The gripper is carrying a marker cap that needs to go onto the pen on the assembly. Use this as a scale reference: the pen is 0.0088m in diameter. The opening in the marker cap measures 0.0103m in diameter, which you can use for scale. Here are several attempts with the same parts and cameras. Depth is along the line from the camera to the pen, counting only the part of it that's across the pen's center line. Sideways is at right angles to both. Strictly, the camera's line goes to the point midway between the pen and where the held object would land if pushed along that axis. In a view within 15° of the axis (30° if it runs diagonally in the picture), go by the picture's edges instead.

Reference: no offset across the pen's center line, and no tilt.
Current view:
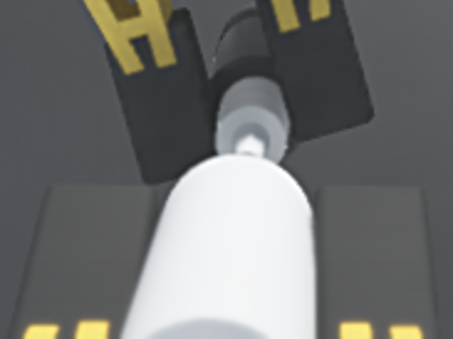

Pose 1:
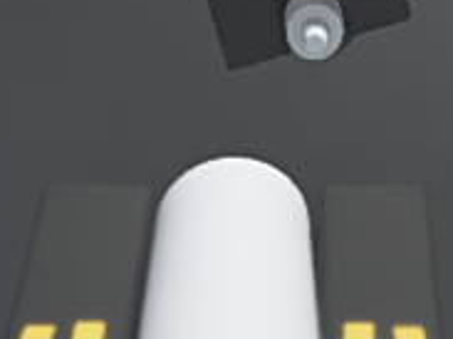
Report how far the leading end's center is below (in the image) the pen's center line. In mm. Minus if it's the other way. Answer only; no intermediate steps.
4.7
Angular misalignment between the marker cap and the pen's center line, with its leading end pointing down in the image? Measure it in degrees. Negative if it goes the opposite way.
-12.1
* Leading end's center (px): (232, 226)
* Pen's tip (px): (315, 44)
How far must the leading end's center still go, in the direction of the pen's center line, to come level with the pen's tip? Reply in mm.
Hard to tell from nearly end-on: about 40 to 56 mm. A look from the side would help.

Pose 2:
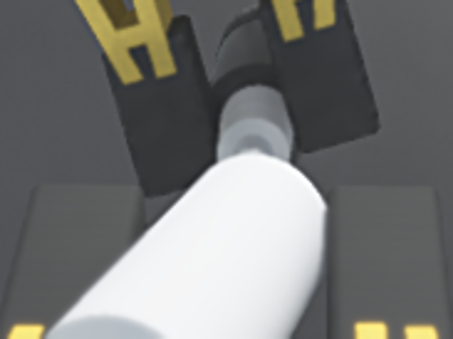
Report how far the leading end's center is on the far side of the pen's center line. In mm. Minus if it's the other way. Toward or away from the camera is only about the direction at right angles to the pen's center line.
-0.6
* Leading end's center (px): (258, 231)
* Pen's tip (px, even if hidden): (250, 178)
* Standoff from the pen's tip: 13.7 mm

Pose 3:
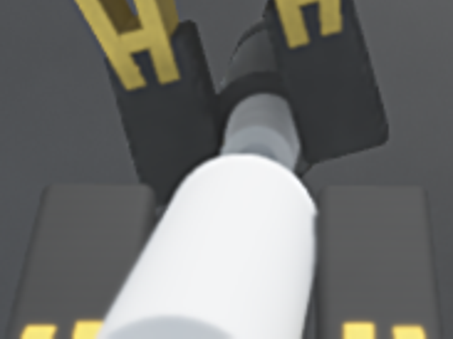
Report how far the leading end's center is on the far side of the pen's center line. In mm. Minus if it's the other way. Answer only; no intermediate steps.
-0.1
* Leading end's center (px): (243, 231)
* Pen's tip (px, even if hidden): (250, 187)
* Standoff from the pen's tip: 10.7 mm

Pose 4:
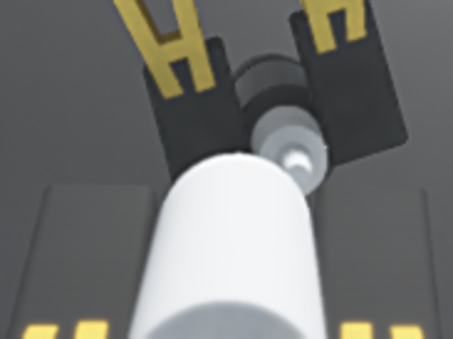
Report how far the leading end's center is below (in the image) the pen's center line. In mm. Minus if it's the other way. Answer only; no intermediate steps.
0.5
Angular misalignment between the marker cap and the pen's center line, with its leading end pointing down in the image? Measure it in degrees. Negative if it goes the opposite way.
-4.9
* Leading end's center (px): (234, 232)
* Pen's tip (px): (297, 176)
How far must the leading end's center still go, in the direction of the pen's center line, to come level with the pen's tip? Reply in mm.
Hard to tell from nearly end-on: about 11 to 25 mm. A look from the side would help.

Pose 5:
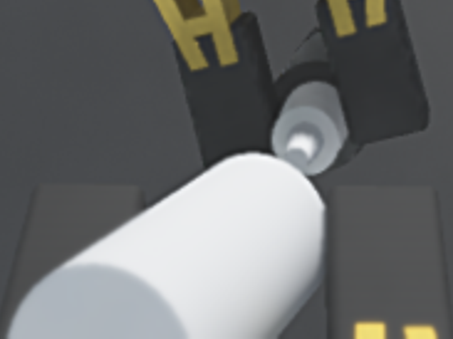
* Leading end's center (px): (258, 233)
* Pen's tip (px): (296, 158)
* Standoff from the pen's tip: 22.7 mm

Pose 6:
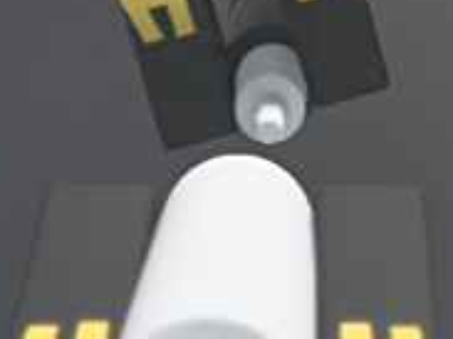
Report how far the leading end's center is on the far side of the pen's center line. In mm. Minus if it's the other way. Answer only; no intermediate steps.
1.9
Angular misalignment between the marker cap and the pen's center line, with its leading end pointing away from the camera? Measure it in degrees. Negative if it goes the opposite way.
2.8
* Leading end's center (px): (237, 231)
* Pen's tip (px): (268, 131)
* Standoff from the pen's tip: 19.7 mm

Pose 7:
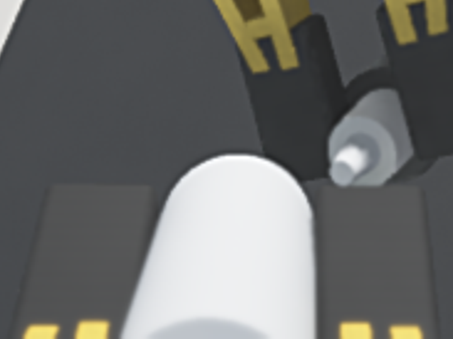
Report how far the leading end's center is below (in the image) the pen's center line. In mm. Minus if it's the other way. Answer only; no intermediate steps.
-0.3
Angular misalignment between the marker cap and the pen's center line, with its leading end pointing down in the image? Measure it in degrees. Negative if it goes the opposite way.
-1.0
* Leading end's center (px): (237, 231)
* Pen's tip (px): (342, 172)
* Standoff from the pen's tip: 18.9 mm
